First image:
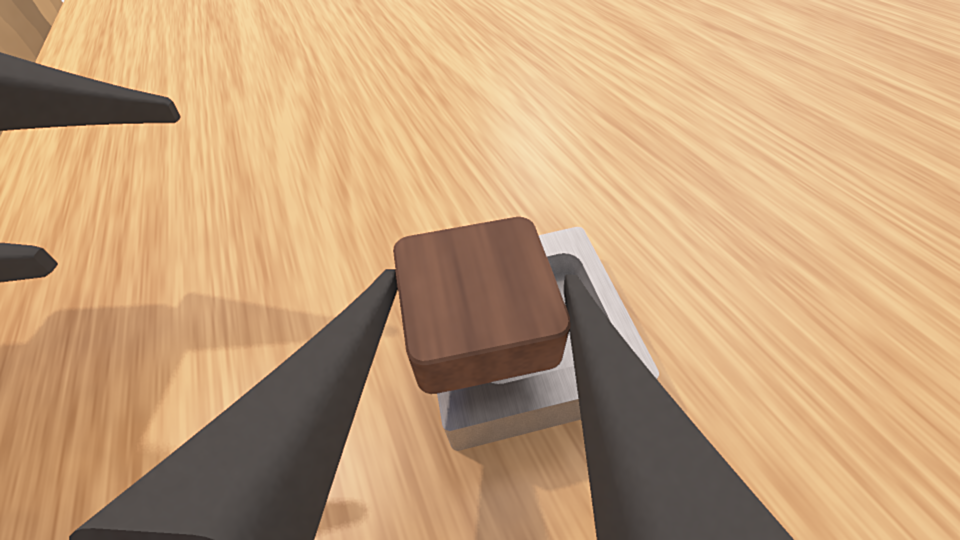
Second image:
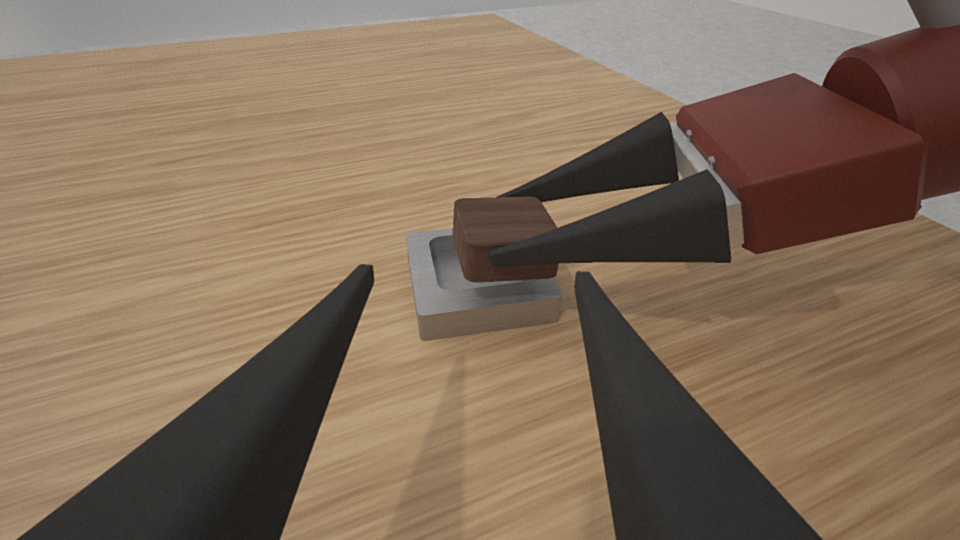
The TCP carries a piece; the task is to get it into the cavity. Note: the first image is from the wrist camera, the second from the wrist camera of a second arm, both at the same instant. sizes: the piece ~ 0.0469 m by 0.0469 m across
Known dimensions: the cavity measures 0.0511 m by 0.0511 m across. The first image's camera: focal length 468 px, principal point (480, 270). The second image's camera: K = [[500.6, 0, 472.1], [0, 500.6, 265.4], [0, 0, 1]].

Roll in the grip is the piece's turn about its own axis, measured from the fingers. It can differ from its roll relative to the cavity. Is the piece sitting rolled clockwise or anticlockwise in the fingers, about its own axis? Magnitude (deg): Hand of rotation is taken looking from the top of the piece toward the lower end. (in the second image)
anticlockwise, 15°
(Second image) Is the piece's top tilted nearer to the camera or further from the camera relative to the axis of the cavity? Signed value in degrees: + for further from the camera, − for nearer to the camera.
4
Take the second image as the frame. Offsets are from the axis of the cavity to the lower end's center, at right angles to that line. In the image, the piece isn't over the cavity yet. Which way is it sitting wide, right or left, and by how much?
Right, 13.3 mm
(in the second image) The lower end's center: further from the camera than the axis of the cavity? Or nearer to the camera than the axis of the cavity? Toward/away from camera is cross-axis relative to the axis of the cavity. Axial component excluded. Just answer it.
nearer
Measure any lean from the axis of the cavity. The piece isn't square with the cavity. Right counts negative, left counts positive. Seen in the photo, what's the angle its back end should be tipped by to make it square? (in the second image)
4°
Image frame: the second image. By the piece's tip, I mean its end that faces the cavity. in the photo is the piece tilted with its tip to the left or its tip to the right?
left
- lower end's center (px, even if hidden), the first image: (478, 318)
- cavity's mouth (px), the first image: (534, 311)
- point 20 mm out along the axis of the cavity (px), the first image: (533, 278)
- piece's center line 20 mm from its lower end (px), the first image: (476, 284)
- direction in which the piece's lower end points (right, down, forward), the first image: [0.03, 0.60, 0.80]
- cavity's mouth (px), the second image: (477, 257)
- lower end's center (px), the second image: (502, 255)
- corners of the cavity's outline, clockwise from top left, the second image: (427, 237), (510, 228), (533, 280), (439, 292)
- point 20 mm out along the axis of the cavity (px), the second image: (477, 228)
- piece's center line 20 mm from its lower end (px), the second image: (506, 221)
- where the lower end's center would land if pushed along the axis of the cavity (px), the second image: (501, 279)
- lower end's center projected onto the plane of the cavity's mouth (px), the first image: (483, 344)
